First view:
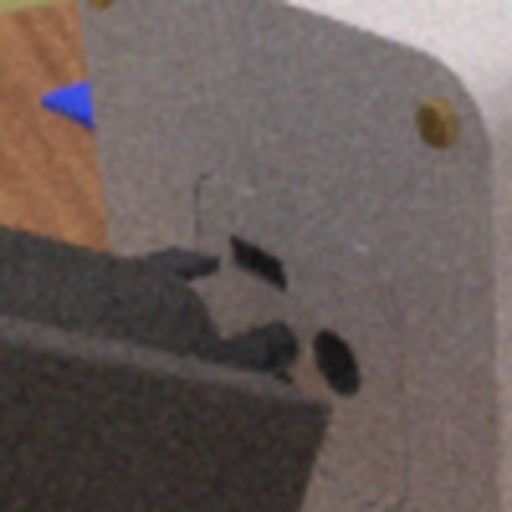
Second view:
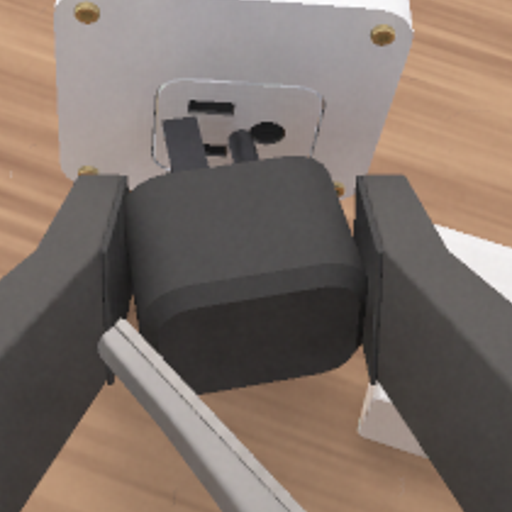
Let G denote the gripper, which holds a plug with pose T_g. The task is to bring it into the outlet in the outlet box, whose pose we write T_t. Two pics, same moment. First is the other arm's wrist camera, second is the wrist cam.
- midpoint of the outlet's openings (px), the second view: [235, 131]
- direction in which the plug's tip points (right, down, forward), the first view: [0.65, -0.17, 0.74]
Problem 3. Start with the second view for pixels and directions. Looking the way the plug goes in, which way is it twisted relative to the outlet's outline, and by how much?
Counterclockwise, 6°
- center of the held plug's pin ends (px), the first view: [238, 331]
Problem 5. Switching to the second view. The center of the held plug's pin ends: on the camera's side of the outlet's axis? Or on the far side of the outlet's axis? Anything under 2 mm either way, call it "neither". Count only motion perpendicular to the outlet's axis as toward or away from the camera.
neither
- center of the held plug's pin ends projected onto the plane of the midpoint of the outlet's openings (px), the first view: [263, 319]
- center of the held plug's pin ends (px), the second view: [208, 142]
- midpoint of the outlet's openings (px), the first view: [296, 340]
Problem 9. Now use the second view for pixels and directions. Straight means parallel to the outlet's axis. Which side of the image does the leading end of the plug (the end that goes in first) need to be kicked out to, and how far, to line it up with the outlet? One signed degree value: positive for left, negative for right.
-11°
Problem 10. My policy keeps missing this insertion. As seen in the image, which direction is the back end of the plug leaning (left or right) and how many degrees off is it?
Right, 11 degrees
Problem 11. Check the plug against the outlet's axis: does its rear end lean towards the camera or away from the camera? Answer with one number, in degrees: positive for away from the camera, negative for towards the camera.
-11
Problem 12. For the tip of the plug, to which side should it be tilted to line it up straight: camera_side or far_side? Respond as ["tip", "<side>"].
["tip", "camera_side"]
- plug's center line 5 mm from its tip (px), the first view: [202, 344]
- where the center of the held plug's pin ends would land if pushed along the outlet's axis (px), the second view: [208, 128]
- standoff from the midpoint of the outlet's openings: 3.1 mm
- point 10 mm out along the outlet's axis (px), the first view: [211, 380]
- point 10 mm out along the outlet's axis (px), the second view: [235, 175]
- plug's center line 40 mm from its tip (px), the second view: [251, 309]
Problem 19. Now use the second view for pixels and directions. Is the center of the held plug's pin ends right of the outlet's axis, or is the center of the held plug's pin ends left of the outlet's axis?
left
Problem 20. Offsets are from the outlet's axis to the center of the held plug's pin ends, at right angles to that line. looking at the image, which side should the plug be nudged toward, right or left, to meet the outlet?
right
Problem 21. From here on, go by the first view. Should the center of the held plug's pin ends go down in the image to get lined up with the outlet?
yes
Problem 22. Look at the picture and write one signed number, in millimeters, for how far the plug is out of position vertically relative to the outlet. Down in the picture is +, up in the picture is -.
-3.1 mm
